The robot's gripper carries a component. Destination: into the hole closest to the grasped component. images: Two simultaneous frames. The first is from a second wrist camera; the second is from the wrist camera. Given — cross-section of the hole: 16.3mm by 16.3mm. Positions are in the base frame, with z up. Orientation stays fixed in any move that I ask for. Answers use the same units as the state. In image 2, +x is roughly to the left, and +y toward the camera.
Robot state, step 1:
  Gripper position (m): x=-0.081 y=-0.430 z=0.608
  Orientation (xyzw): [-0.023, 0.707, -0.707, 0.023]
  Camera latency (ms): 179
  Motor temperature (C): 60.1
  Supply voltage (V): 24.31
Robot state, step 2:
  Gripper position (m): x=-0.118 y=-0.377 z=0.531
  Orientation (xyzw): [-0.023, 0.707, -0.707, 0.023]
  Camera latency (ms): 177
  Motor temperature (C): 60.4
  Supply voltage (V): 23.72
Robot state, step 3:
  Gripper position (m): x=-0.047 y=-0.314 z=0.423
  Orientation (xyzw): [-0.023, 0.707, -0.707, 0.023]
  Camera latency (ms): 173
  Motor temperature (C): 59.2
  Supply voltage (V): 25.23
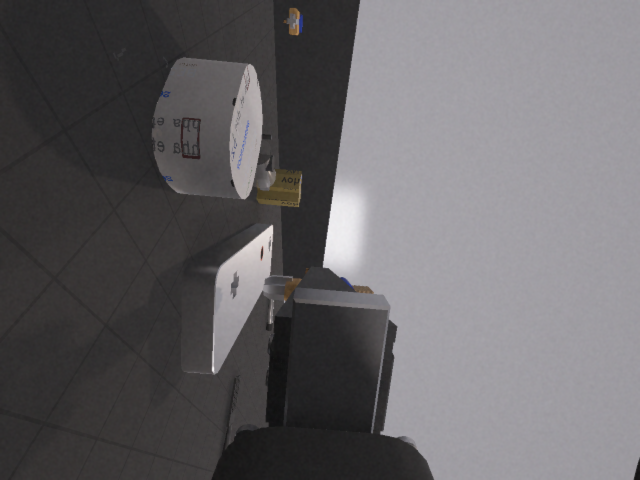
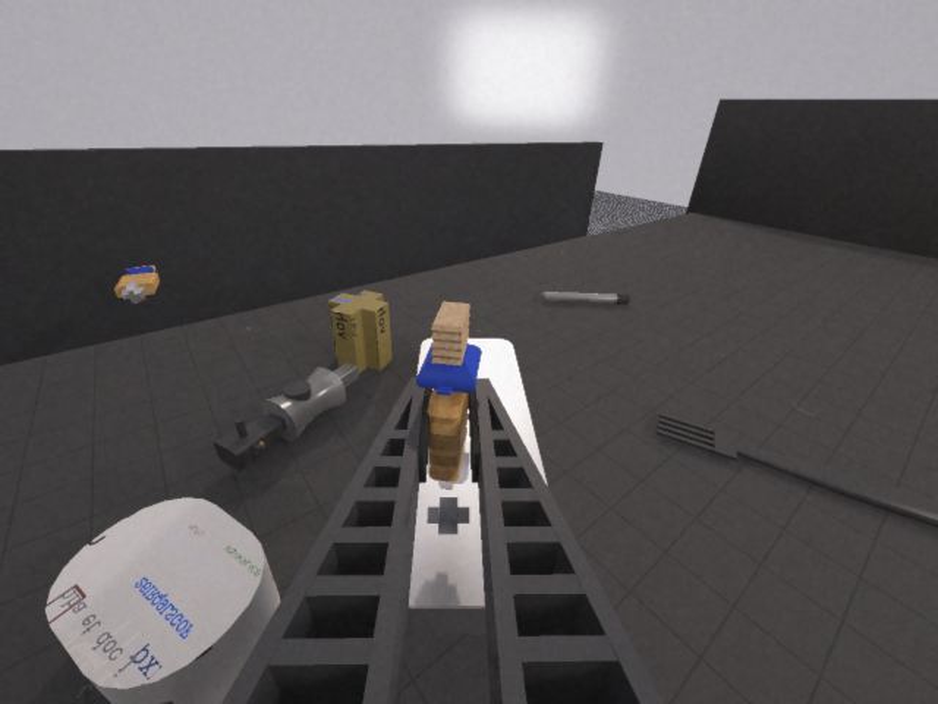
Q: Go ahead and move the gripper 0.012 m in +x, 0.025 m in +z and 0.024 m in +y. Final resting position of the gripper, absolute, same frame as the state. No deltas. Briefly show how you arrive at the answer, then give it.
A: Now at x=-0.047 y=-0.314 z=0.423
Move by x=0.012 y=0.024 z=0.025
x: -0.047 + 0.012 = -0.035
y: -0.314 + 0.024 = -0.290
z: 0.423 + 0.025 = 0.448
Answer: x=-0.035 y=-0.290 z=0.448

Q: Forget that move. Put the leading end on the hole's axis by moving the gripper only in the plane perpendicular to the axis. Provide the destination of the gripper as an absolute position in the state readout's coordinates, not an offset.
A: x=-0.047 y=-0.312 z=0.423
